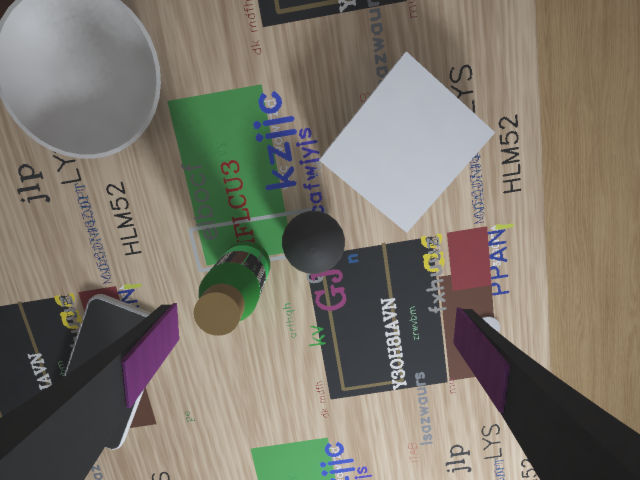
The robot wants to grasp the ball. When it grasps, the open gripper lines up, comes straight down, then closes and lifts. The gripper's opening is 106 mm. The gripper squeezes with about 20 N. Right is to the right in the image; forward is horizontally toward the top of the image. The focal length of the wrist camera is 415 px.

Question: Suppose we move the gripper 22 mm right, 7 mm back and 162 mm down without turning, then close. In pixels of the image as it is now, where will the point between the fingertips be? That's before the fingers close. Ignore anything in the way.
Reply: (346, 242)

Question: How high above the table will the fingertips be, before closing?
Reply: 29 mm

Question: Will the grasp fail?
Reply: No

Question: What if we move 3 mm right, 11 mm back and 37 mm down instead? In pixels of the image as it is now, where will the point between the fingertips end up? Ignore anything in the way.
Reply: (322, 312)

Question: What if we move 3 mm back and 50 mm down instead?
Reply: (317, 286)
